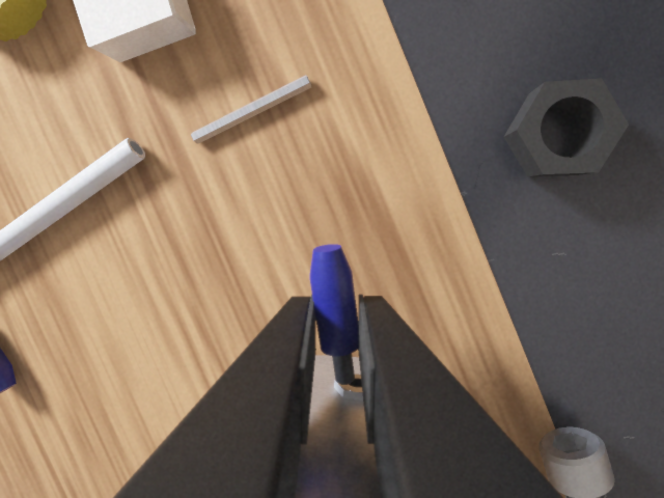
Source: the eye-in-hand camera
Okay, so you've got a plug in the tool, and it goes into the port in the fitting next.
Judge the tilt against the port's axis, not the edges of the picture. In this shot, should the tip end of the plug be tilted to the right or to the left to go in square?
It should be tilted to the left.
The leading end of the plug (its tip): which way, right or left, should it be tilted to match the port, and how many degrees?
Left, 12°
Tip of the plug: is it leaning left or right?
Right.
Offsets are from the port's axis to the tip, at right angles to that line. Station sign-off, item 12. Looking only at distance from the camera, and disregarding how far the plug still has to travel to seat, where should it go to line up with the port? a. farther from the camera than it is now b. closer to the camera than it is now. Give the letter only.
a
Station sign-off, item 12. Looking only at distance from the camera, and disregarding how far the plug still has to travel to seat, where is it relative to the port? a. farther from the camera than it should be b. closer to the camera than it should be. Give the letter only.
b
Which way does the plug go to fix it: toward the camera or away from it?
Away from the camera, 3 mm.
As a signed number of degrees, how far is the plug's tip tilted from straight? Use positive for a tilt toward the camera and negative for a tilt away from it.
-9°
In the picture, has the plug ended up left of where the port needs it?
Yes
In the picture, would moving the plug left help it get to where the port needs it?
No
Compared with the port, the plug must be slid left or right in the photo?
Right
